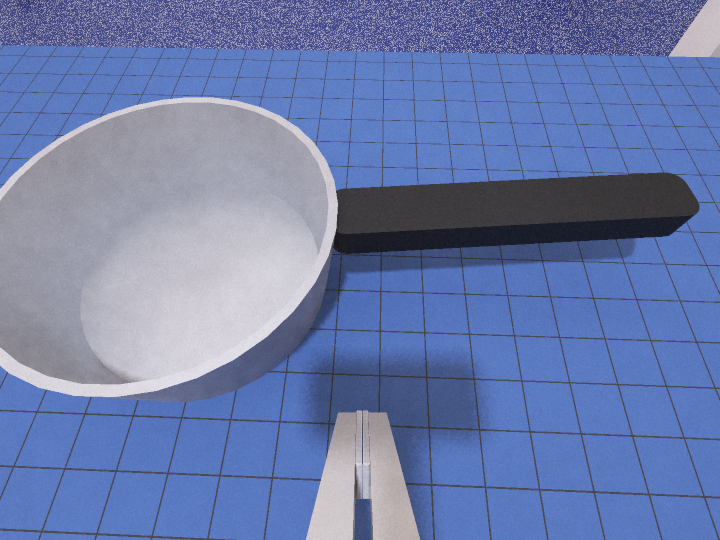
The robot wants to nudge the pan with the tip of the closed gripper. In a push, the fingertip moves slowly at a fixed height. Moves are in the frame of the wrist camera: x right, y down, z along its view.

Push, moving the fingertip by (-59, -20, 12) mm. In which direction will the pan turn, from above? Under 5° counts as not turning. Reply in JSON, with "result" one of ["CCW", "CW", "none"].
{"result": "CW"}

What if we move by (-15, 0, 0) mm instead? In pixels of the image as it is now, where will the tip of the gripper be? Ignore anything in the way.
(322, 424)
